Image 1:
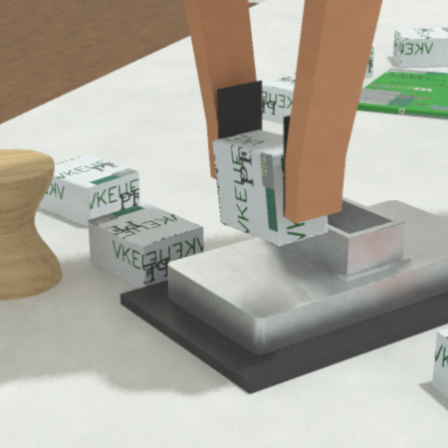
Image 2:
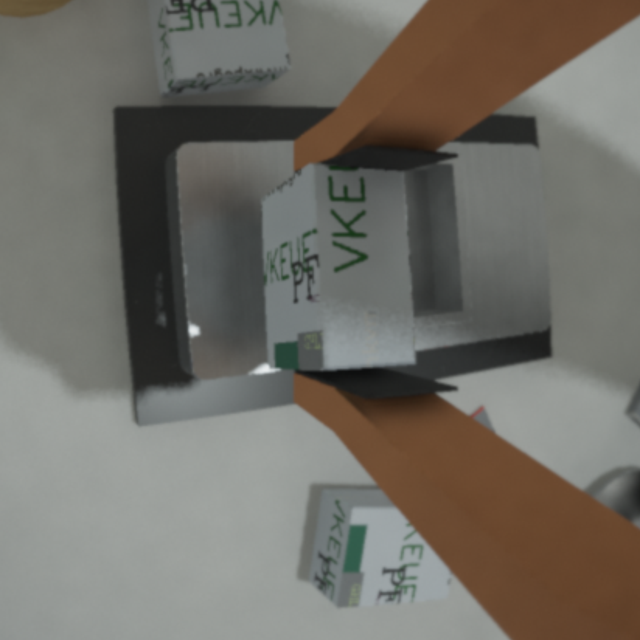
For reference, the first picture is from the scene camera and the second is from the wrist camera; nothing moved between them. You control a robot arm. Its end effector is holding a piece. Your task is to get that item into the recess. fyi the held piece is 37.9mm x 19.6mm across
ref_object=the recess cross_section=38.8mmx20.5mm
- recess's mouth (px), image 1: (335, 212)
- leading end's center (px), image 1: (272, 228)
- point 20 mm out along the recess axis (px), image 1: (338, 160)
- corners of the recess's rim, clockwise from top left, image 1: (281, 203), (323, 192), (393, 221), (349, 234)
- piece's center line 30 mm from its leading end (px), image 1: (265, 144)
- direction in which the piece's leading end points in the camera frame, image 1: [0.13, 0.93, 0.35]
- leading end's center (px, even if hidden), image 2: (305, 282)
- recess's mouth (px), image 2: (425, 239)
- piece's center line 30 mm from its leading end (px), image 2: (363, 265)
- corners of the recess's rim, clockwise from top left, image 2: (384, 163), (452, 163), (463, 311), (396, 319)
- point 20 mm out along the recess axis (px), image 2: (472, 235)
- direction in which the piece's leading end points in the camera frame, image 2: [-0.37, 0.12, 0.92]
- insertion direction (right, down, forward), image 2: [-0.41, 0.00, 0.91]
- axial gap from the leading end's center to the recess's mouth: 4.5 mm
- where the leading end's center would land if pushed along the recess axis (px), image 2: (297, 282)
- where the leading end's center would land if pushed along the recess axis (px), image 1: (272, 240)

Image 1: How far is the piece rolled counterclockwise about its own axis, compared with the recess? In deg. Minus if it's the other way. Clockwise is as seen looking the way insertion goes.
-4

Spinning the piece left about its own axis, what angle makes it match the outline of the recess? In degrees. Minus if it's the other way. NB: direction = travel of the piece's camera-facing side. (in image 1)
-4

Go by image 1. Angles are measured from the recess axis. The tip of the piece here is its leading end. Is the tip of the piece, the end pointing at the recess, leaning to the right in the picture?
Yes

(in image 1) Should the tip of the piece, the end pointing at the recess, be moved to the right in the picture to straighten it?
No

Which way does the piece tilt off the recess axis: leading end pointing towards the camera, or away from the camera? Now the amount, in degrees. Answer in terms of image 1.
towards, 5°

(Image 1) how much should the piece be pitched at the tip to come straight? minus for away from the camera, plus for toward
-5°

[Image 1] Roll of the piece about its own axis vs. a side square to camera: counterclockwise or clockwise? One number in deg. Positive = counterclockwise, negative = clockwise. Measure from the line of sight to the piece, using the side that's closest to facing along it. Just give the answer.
32

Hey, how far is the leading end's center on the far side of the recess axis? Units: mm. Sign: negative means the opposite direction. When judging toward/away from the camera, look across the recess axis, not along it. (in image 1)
-29.0

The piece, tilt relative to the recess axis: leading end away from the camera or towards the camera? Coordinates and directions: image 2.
away

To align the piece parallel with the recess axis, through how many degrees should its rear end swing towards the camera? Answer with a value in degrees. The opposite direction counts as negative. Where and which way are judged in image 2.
-2

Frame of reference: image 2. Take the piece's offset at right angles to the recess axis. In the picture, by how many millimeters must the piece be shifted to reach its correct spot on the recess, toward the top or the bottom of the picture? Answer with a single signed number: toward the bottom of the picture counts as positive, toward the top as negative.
-9.3 mm

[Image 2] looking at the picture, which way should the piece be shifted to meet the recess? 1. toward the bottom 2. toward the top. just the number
2
